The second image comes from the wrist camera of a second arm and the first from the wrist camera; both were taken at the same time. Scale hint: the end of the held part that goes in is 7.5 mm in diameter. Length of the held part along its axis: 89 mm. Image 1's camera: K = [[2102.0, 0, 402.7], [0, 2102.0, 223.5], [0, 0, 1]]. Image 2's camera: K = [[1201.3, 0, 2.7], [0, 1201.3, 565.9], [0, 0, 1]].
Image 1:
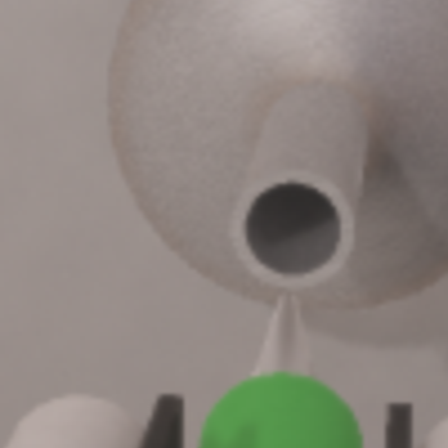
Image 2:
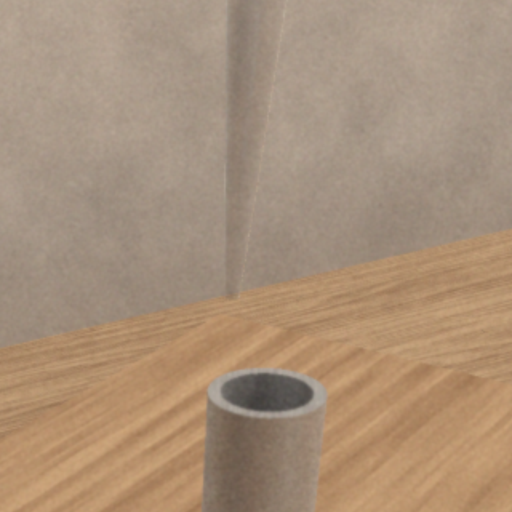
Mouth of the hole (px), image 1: (292, 229)
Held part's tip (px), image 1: (287, 299)
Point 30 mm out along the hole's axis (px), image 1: (270, 319)
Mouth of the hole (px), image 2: (266, 391)
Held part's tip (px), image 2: (232, 297)
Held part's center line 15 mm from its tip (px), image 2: (244, 148)
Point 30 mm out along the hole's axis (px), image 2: (290, 90)
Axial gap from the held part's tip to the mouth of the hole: 9.8 mm
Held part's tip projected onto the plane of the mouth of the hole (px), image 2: (226, 385)
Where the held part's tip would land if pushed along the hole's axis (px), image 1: (294, 271)
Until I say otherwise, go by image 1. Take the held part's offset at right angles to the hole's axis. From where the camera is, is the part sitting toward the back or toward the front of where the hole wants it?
back
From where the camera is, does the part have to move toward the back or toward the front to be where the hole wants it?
front
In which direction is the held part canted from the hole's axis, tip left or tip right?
Left
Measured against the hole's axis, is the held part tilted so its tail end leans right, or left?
Right
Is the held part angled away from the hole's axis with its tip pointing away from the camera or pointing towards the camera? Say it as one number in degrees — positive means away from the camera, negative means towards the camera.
3.1
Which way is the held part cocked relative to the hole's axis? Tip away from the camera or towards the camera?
Away
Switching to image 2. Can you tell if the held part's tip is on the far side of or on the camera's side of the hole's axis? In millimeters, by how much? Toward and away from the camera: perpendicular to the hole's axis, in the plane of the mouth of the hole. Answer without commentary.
1.3 mm to the far side
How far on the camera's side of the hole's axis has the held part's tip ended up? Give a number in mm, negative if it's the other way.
-1.3
